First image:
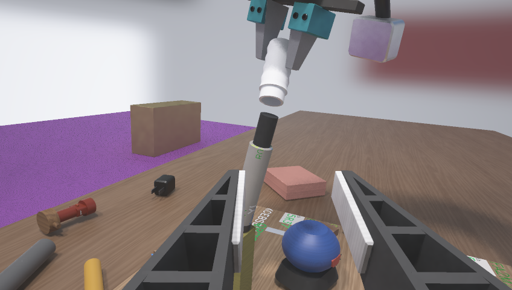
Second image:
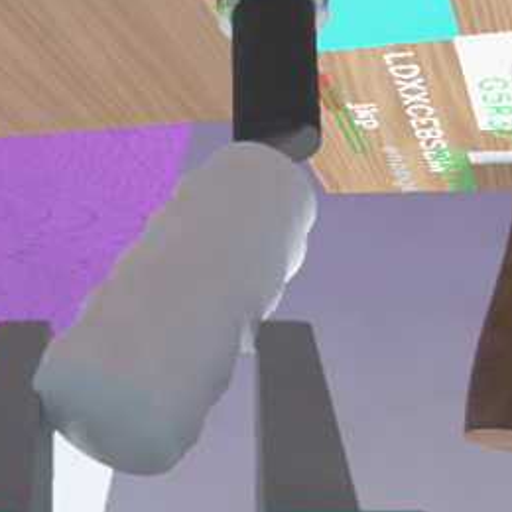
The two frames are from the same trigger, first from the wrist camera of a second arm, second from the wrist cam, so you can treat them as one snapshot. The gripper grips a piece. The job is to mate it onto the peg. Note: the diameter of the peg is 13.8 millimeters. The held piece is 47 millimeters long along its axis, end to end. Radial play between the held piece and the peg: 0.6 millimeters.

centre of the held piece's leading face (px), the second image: (259, 194)
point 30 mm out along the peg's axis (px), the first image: (280, 74)
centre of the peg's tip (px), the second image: (277, 143)
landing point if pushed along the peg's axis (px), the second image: (257, 139)
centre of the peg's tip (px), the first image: (269, 115)
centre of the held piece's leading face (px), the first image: (271, 101)
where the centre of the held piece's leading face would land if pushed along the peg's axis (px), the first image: (267, 113)
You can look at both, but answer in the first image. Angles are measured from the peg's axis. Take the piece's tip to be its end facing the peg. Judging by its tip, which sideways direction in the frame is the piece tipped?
Right
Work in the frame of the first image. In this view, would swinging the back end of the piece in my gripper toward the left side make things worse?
Yes
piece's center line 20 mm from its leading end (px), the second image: (202, 276)
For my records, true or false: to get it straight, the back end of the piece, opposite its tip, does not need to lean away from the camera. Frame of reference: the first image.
True
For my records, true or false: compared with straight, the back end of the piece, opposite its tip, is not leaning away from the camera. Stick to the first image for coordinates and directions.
False
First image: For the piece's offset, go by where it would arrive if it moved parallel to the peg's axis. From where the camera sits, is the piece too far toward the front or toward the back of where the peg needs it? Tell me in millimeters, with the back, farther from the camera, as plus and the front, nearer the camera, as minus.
+3.0 mm
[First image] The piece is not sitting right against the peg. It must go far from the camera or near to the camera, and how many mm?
Near to the camera, by 3.0 mm.
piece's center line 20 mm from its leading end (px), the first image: (275, 77)
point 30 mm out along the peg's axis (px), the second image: (283, 325)
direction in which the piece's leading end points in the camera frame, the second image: [0.43, -0.67, 0.60]
